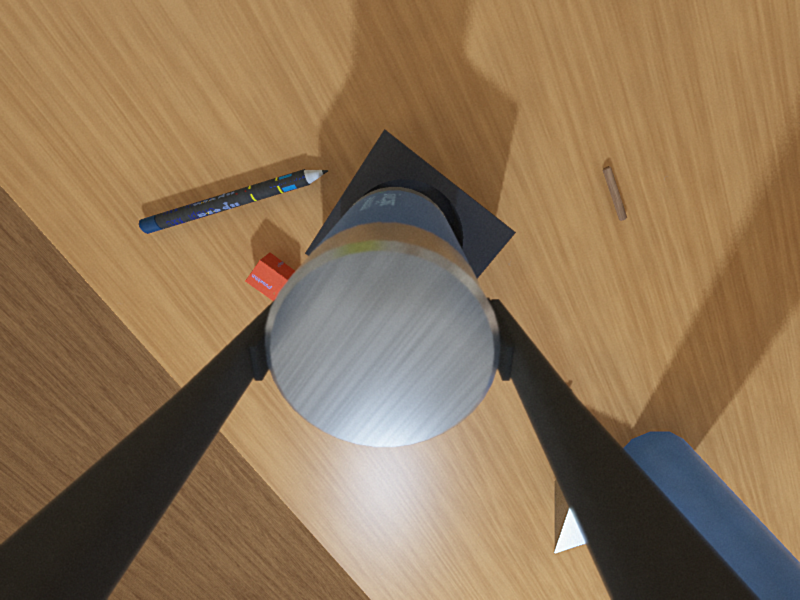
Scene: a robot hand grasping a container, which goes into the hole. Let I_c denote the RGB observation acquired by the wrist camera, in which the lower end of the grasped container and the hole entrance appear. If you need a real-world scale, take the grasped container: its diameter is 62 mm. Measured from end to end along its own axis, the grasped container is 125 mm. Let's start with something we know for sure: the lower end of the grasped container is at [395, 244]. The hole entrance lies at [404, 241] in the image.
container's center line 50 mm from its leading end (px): [392, 272]
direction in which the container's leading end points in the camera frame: [0.00, -0.39, 0.92]

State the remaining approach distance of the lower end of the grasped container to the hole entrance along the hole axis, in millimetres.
Hard to tell from nearly end-on: roughly 0 to 20 mm. A side view would help.
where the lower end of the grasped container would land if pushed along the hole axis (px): [395, 242]

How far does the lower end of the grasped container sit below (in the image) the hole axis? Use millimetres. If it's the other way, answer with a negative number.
0.6

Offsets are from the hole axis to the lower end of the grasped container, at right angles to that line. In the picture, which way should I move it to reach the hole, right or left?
right

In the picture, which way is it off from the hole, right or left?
left

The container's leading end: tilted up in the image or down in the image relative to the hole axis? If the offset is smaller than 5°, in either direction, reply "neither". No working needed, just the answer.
neither
